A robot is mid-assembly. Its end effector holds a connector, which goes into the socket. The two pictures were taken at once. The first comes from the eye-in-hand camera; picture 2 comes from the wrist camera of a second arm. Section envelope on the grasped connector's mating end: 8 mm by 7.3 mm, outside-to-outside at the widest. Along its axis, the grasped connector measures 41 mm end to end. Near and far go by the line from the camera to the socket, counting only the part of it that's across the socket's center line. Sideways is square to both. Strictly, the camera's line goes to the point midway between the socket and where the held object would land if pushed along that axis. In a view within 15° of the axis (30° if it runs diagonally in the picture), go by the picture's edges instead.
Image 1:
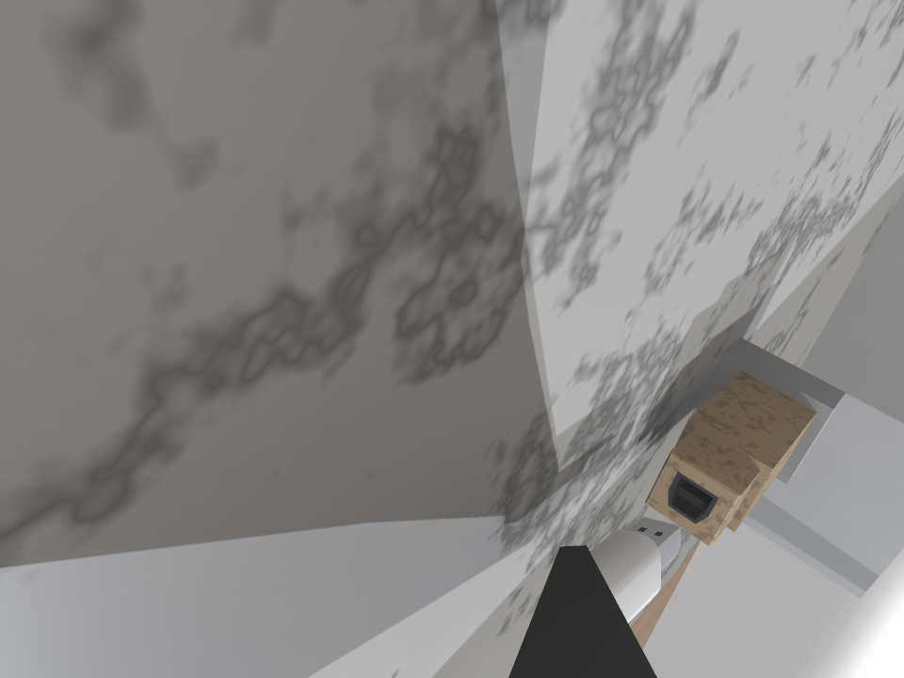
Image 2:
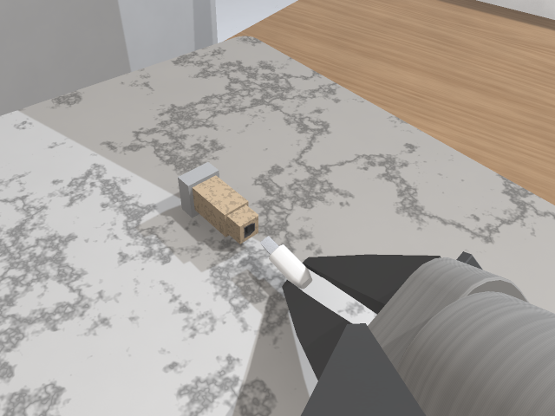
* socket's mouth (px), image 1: [689, 499]
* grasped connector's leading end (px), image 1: [663, 537]
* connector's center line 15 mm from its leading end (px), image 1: [628, 567]
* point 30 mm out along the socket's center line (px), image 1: [628, 567]
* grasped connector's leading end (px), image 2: [265, 241]
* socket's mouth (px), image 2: [249, 229]
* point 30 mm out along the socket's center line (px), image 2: [280, 255]
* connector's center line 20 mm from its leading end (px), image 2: [285, 261]
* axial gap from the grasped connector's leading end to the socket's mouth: 15.3 mm
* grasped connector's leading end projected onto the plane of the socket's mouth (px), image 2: [250, 228]
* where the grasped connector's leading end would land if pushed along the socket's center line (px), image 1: [692, 504]
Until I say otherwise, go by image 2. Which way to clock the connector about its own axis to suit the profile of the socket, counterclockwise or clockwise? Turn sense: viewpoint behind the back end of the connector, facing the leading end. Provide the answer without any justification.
clockwise
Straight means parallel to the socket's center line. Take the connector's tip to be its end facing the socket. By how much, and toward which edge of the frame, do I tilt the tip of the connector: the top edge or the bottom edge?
5° toward the bottom edge
